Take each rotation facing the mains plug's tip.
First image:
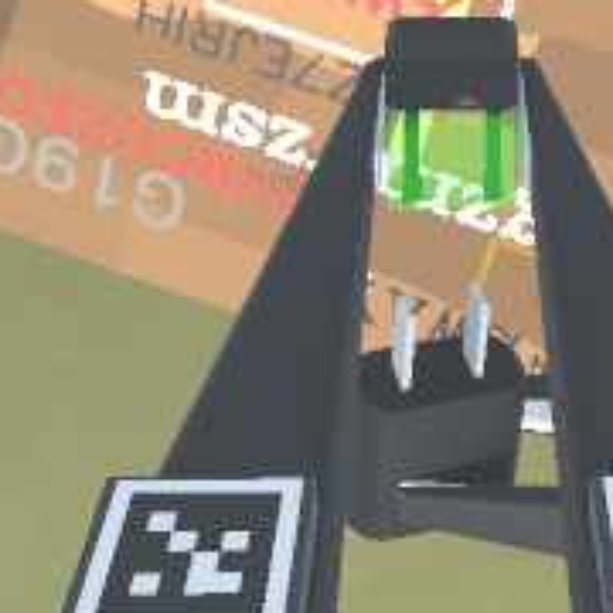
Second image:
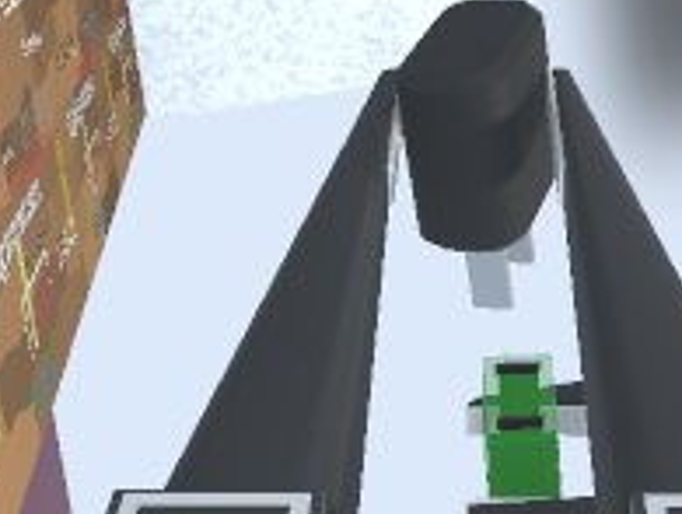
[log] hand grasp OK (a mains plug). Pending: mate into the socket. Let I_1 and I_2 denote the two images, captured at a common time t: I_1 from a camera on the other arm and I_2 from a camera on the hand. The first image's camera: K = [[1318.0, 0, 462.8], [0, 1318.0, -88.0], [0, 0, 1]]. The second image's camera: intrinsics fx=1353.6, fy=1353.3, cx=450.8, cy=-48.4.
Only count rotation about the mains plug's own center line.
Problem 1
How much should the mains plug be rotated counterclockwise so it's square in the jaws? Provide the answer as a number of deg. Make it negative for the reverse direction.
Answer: -18
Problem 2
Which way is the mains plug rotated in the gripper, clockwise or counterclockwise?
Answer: Counterclockwise
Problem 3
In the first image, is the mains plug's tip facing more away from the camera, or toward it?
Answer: Toward
